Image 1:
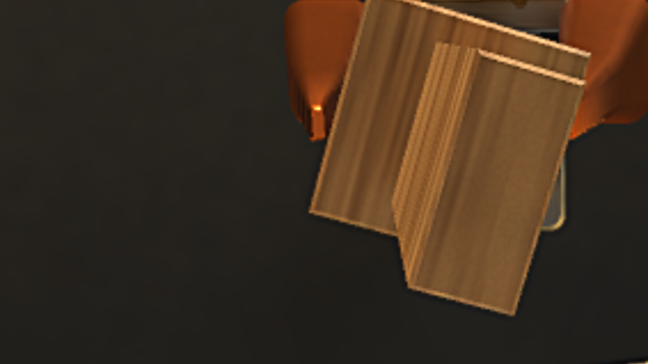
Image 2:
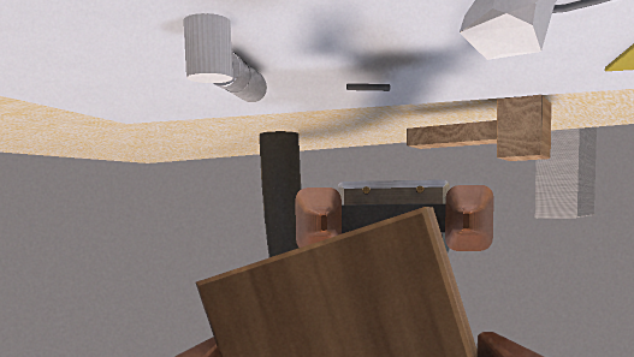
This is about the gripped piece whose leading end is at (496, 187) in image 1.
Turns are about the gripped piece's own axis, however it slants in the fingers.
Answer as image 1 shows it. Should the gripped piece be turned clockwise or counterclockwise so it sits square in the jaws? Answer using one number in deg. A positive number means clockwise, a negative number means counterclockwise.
-17
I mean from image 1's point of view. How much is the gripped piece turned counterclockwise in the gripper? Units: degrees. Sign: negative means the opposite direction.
-17
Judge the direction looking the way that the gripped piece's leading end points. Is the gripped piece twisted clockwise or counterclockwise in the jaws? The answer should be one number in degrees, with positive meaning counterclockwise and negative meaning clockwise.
17
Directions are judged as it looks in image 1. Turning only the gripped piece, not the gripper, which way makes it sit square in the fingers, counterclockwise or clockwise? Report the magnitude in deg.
Counterclockwise, 17 degrees
